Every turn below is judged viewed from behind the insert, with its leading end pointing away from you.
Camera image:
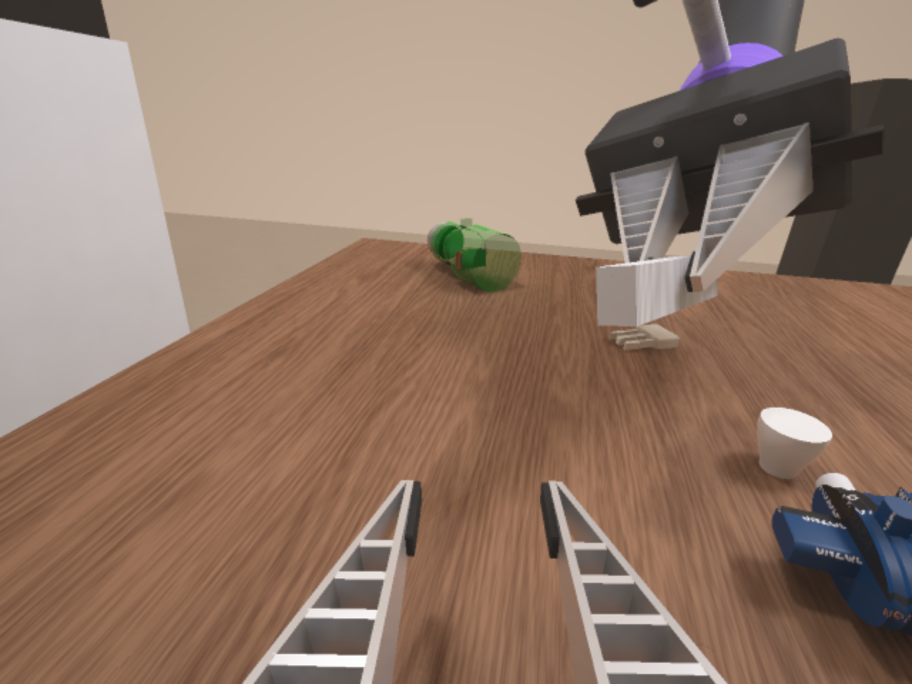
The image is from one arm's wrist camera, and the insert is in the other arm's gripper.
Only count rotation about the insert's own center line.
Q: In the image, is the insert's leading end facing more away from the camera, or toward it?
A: Toward

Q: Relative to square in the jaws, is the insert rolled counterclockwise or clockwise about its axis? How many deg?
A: Counterclockwise, 4°

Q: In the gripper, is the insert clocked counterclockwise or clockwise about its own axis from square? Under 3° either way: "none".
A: Counterclockwise
